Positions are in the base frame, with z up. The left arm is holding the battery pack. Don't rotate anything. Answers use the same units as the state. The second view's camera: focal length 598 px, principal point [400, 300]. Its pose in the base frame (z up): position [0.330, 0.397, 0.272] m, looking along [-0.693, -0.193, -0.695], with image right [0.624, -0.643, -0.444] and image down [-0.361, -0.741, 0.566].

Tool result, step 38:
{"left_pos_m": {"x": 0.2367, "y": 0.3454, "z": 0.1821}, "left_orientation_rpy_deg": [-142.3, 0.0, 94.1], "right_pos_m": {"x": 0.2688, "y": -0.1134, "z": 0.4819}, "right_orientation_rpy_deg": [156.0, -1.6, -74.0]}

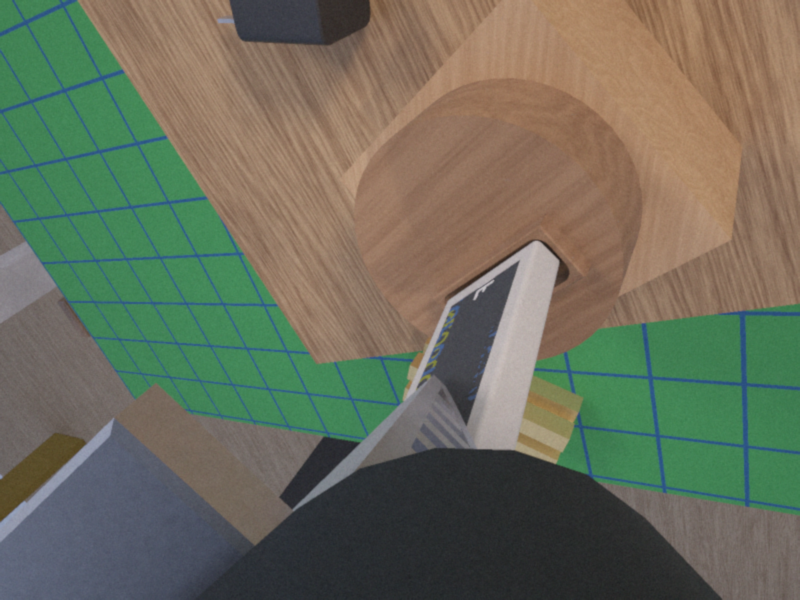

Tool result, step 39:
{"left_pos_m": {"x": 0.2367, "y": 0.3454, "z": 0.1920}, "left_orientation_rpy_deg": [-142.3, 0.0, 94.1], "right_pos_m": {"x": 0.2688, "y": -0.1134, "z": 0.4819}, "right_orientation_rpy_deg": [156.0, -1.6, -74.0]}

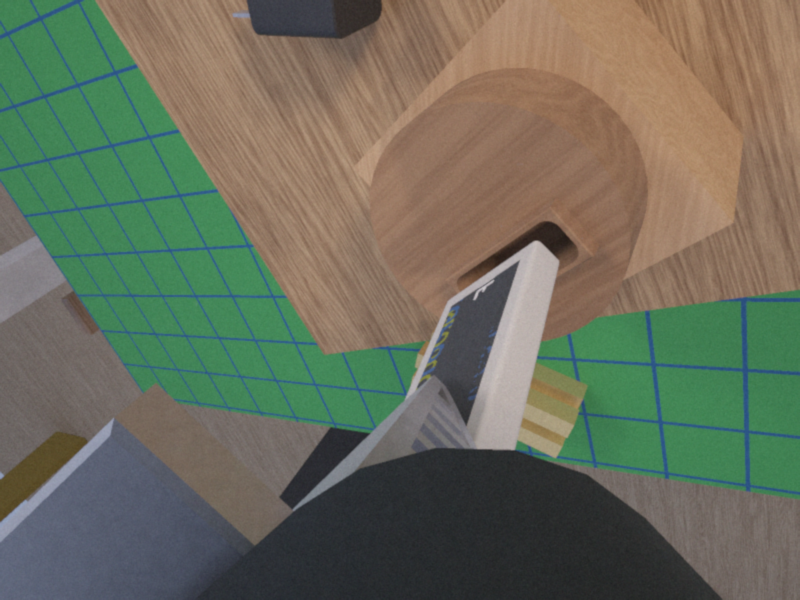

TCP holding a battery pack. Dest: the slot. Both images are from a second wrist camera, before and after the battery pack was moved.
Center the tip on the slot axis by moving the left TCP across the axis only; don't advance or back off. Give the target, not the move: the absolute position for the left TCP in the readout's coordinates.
{"x": 0.2340, "y": 0.3428, "z": 0.1920}
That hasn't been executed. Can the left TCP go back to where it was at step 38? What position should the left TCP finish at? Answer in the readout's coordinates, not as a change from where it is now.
{"x": 0.2367, "y": 0.3454, "z": 0.1821}
